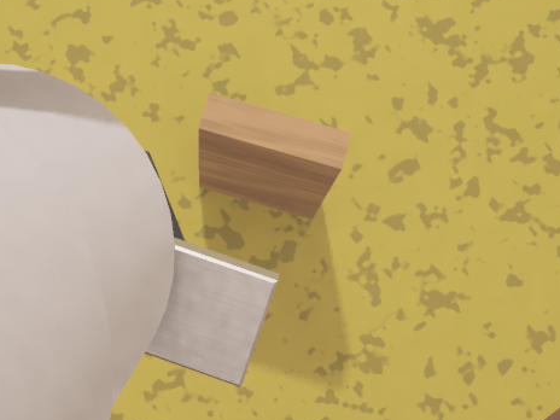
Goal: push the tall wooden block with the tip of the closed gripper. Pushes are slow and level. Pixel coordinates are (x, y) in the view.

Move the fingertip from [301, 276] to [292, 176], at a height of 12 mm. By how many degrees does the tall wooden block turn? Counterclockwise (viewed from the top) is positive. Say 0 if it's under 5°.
36
